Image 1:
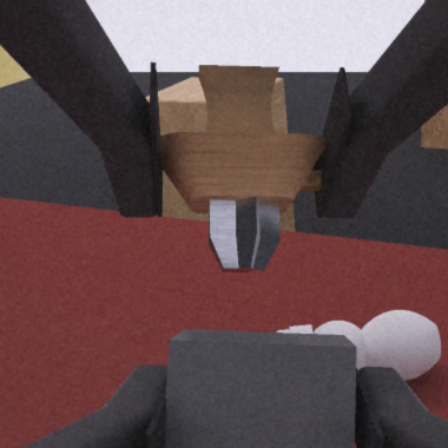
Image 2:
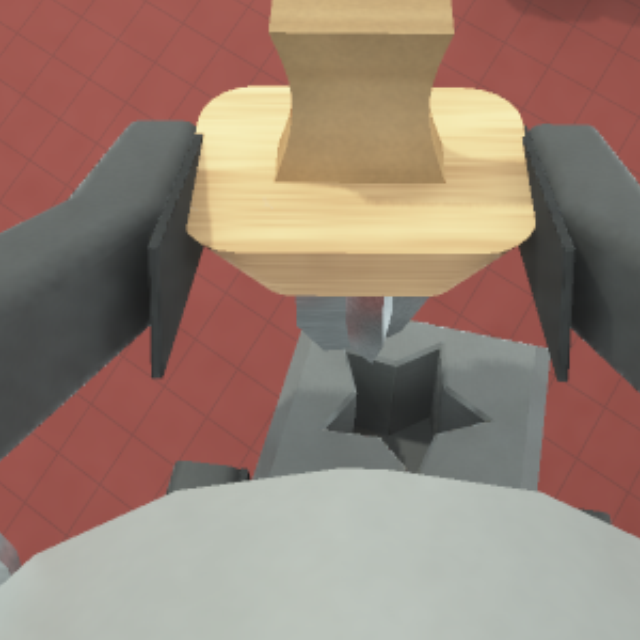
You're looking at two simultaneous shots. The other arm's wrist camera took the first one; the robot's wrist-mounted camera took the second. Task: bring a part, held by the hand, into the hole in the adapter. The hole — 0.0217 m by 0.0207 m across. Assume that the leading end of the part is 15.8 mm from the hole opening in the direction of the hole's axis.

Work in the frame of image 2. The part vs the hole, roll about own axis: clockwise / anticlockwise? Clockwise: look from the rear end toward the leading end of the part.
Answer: anticlockwise
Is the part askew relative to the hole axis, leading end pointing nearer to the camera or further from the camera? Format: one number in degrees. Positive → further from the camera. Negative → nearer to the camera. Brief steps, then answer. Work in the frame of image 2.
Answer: If it were straight, the part would be seen about 42° from end-on
It's seen about 42° from end-on
Its rear end leans 42 - 42 = 0°
Final answer: 0
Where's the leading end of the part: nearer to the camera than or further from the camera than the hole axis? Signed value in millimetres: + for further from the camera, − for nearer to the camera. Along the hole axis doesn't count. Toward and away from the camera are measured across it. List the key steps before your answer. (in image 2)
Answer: Image 2: leading end at (358, 331), hole at (402, 401)
Image 1: leading end at (241, 270), hole at (267, 340)
Let g be the gap along the axis, d the offset away from image 2's camera, and s the offset to the right in image 2
s ≈ -6.8 mm
In image 2 it looks 7.4 mm out along the axis: 0.64 g + 0.77 d + 0.02 s = 7.4
In image 1 it looks 16.0 mm out along the axis: 1.0 g - 0.06 d = 16.0
Solving: g = 15.8 mm, d = -3.3 mm
Final answer: -3.3
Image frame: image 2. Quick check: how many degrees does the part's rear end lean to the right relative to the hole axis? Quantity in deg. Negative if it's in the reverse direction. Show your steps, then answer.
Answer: Leading end at (358, 331)
30 mm back along its center line: (360, 147)
If it were straight, that would be at (377, 145)
The difference has a component of 16.4 px to the left
At about 8.86 px/mm, that's 16.4 / 8.86 = 1.9 mm
Its rear end leans asin(1.9 / 30) = 4° that way, so its leading end points to the right
Final answer: -4
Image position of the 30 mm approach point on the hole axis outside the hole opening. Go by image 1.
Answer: (273, 215)
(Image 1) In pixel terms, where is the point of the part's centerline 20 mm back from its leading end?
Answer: (240, 185)
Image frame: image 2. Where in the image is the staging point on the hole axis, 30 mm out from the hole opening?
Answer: (424, 236)
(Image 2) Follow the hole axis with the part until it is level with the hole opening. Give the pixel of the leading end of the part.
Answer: (350, 414)
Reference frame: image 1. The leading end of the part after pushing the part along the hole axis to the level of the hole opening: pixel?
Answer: (238, 338)
